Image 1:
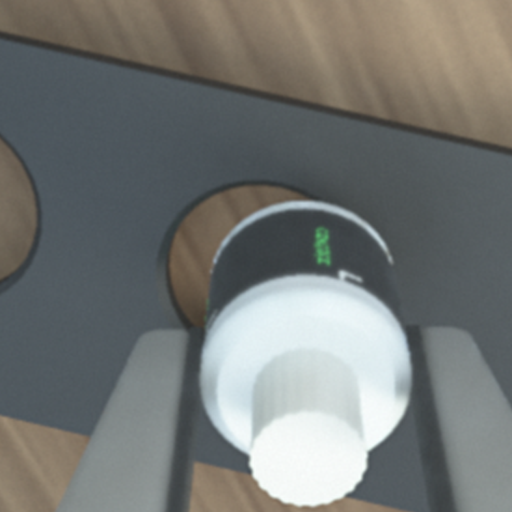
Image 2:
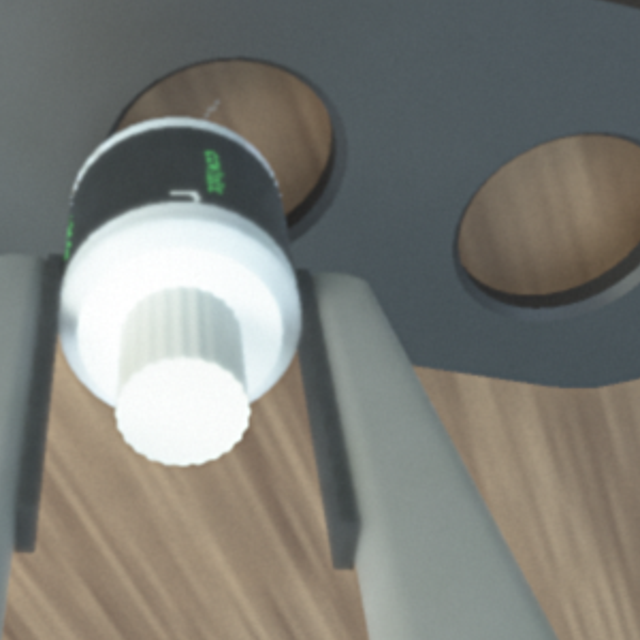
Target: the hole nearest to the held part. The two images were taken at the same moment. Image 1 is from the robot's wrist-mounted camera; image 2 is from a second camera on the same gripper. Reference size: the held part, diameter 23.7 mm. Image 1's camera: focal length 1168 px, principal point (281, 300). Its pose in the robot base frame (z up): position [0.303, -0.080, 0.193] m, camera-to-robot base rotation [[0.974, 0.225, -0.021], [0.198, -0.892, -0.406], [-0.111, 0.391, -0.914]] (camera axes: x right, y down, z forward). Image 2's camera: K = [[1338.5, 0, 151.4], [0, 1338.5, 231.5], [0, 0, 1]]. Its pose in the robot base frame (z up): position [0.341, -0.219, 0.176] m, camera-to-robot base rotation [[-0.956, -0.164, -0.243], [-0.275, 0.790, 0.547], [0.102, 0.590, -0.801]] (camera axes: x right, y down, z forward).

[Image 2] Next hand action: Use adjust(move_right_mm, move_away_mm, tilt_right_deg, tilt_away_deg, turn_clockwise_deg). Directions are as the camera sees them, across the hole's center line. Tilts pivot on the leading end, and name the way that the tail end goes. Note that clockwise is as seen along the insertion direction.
adjust(6.4, -0.8, 4, 8, 0)
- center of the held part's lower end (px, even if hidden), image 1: (302, 278)
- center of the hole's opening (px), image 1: (261, 283)
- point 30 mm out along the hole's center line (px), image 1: (226, 385)
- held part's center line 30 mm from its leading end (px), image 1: (306, 411)
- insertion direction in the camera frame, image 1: [0.11, -0.39, 0.91]
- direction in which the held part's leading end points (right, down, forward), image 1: [0.00, -0.49, 0.87]
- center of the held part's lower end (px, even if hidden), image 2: (175, 205)
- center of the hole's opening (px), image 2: (224, 167)
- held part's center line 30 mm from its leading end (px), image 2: (180, 357)
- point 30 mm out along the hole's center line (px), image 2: (269, 337)
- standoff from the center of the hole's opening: 4.0 mm
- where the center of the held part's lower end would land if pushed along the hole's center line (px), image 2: (171, 185)
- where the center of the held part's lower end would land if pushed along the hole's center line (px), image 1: (305, 266)

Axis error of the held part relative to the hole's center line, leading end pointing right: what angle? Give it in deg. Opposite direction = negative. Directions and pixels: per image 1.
-8

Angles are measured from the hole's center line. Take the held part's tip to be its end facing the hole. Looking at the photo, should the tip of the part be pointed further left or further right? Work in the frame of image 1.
It should be pointed further right.
